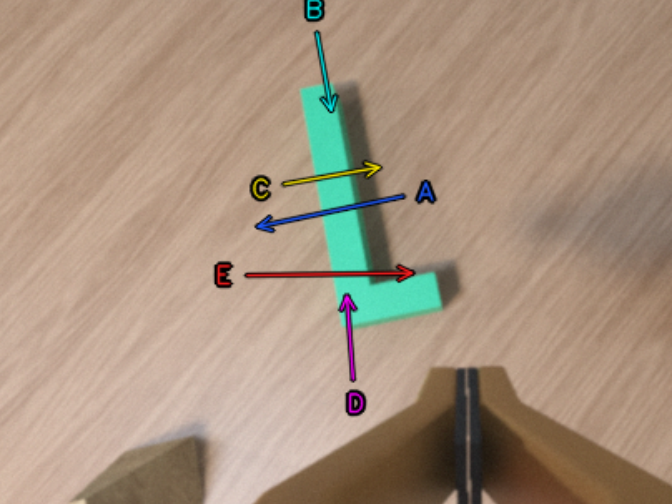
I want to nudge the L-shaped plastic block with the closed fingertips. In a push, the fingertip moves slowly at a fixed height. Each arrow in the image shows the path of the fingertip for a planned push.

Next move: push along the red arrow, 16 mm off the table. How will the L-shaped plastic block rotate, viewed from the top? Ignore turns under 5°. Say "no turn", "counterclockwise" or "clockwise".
counterclockwise
